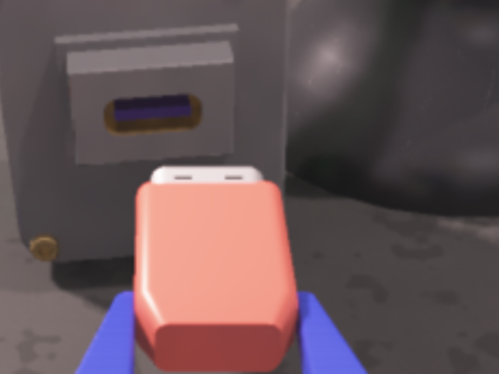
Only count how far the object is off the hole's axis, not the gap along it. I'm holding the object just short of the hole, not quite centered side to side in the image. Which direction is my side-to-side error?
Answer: Rightward.
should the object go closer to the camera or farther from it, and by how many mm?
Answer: farther from the camera, 4.9 mm
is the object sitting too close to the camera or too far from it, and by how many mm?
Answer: too close to the camera, 4.9 mm
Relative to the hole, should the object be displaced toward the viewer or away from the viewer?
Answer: Away from the viewer
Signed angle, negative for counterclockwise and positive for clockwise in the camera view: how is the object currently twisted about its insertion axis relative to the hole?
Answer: 2°
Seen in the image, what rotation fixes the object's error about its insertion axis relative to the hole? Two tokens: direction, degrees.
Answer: anticlockwise 2
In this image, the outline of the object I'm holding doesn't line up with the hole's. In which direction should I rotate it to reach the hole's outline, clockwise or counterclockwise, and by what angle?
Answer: Counterclockwise, 2°.
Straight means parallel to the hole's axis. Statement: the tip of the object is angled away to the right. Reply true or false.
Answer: true
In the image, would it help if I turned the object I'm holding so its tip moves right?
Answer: No
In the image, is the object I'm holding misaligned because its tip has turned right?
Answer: Yes
